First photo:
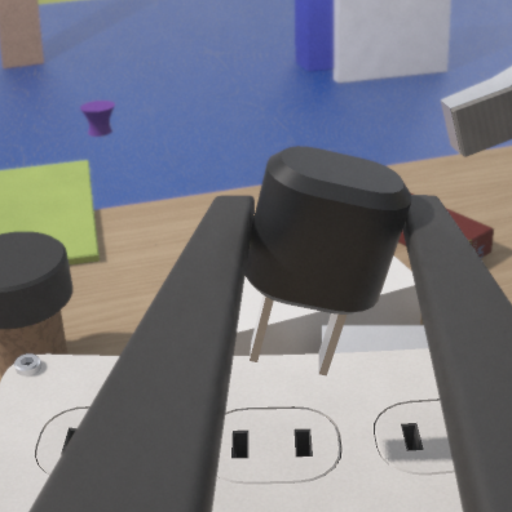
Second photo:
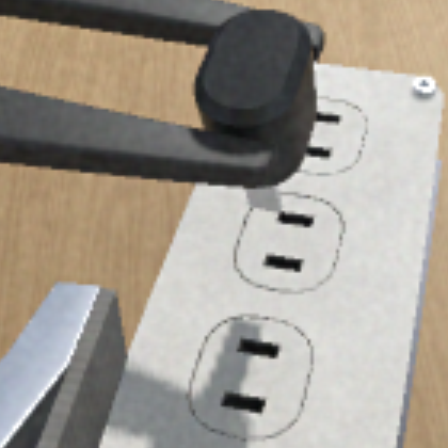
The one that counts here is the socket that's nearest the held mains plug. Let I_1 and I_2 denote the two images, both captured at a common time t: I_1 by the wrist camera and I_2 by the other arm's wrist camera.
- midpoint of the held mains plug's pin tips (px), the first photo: (288, 359)
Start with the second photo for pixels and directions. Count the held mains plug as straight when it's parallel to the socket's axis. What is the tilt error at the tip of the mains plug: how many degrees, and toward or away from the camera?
13.1° away from the camera
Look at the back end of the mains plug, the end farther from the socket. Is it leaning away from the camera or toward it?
Toward it
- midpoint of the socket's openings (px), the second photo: (289, 240)
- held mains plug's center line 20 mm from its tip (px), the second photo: (264, 123)
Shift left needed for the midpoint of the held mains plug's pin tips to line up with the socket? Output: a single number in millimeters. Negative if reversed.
-2.4
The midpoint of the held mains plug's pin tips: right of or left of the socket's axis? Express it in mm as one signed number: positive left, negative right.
2.4
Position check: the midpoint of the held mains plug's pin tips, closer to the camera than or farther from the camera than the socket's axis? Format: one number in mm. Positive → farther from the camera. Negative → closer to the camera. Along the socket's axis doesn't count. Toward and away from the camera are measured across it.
-3.2
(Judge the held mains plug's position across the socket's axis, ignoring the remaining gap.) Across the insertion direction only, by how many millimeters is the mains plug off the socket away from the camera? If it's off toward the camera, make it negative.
-3.2 mm
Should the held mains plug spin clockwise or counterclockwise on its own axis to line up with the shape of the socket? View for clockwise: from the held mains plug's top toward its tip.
counterclockwise
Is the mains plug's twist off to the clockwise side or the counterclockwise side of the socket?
clockwise
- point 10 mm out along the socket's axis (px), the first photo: (270, 407)
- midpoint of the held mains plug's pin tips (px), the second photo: (274, 180)
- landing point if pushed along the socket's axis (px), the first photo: (290, 448)
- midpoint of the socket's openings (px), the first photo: (271, 443)
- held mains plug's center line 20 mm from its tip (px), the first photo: (314, 269)
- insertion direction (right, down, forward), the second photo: [-0.03, 0.78, 0.62]
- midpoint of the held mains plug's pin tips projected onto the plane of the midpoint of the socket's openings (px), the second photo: (279, 252)
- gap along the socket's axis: 23.2 mm
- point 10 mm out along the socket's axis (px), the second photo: (288, 211)
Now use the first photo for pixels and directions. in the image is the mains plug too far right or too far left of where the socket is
too far right
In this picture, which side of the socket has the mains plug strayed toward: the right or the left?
It has strayed toward the right.
